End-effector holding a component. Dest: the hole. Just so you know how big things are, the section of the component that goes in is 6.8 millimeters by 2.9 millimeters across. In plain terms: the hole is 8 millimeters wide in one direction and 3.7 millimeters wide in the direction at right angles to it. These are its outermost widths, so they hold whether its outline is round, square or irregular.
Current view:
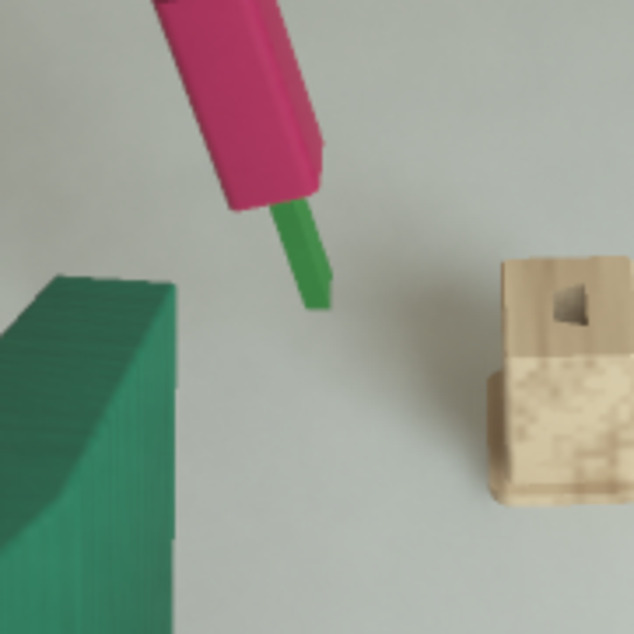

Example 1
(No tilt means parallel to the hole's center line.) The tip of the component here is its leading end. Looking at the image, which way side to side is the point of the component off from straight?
Right

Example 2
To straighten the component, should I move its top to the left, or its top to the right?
Top to the right

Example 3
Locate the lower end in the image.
[319, 294]

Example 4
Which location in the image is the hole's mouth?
[569, 305]

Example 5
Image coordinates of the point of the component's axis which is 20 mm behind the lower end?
[266, 145]

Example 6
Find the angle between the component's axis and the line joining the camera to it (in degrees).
57

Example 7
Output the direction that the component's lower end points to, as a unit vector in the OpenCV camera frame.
[0.22, 0.79, 0.57]

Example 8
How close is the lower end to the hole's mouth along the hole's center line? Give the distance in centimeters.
0.16 cm

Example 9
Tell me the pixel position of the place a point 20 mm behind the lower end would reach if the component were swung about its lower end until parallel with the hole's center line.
[307, 141]

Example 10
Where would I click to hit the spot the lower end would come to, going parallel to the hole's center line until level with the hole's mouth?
[320, 306]
